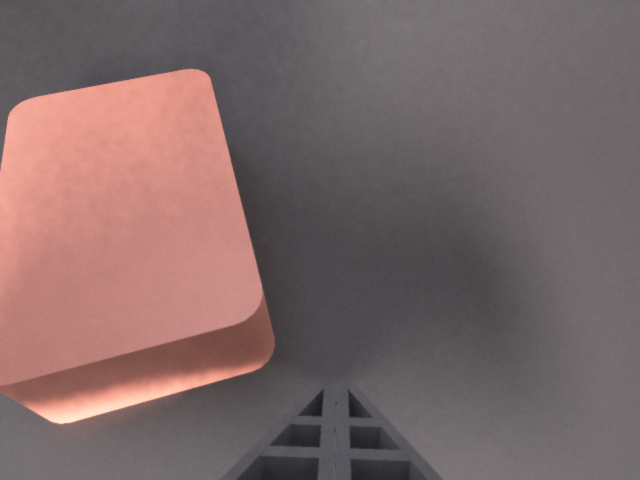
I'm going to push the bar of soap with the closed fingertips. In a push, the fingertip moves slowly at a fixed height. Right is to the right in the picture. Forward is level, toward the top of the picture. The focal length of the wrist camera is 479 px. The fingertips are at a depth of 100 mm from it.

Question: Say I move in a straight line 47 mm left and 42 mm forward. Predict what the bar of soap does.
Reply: It slides along with almost no turn.

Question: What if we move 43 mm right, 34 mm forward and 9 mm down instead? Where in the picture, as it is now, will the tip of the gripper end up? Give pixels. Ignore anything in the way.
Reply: (498, 284)
